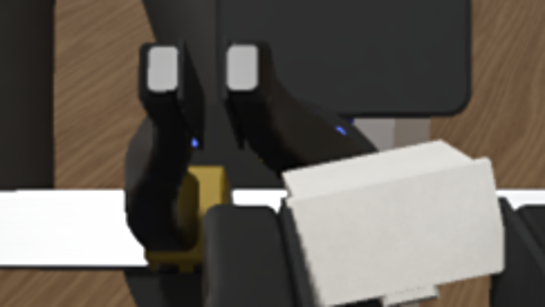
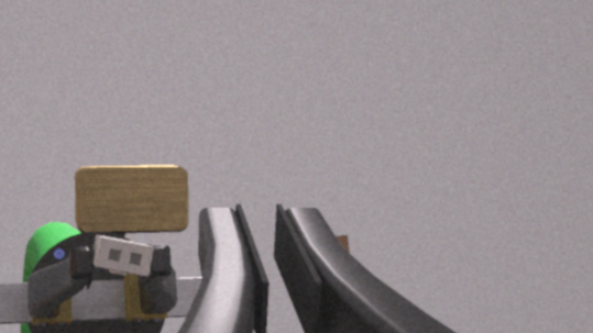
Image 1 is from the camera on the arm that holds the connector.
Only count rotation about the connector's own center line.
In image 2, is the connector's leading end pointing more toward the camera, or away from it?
toward
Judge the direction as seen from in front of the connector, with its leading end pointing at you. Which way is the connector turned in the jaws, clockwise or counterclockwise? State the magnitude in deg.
12° clockwise
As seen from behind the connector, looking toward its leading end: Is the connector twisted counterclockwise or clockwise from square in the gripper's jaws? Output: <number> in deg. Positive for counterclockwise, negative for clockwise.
12
